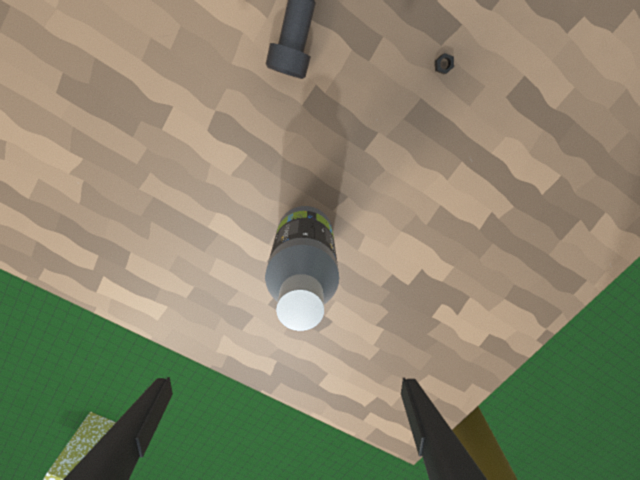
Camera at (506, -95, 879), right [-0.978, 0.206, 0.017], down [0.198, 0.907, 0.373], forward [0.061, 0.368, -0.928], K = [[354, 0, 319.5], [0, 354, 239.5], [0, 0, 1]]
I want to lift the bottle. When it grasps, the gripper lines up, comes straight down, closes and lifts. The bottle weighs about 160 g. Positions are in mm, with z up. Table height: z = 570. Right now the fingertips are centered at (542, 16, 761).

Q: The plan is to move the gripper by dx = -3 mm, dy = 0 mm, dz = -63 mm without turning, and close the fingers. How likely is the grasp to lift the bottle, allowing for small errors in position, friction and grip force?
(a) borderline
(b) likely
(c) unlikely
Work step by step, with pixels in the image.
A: Open fingertips: (215, 304) and (382, 305)
Their height above the table: 128 mm
Way in: clear.
The fingers overlap it by 3 mm from their tips.
Width at the pads: 27 mm
Once gripped, the pads press on it head-on.
Weight: about 160 g
Center of mass: (303, 257), 2 mm horizontally from the middle of where it's gripped
The pads can hold that.
Answer: b
